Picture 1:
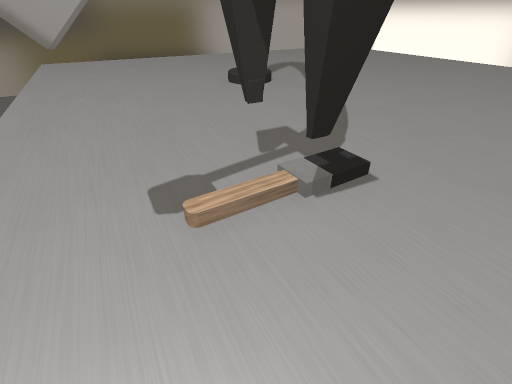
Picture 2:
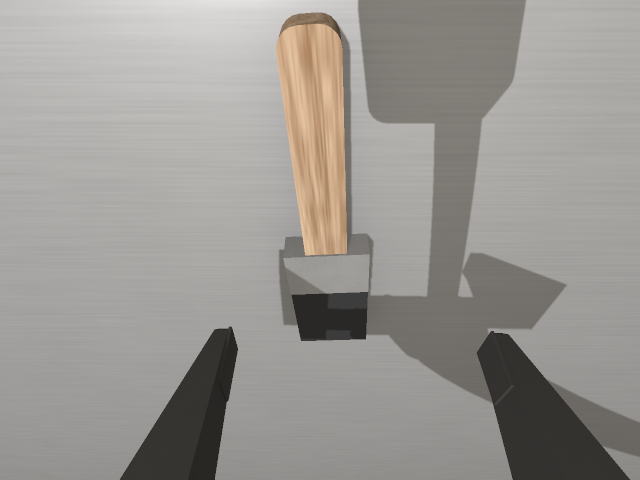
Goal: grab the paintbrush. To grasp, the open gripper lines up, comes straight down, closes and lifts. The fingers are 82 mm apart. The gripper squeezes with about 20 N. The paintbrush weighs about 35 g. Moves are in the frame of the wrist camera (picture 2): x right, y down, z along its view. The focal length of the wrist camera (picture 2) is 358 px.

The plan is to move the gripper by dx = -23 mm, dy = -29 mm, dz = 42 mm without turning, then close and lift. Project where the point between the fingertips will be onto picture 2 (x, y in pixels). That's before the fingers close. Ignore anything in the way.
(297, 249)

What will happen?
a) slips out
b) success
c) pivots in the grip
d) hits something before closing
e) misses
b

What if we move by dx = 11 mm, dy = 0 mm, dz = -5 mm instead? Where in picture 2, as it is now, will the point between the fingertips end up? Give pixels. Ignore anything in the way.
(397, 344)

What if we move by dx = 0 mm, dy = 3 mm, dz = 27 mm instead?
(352, 328)
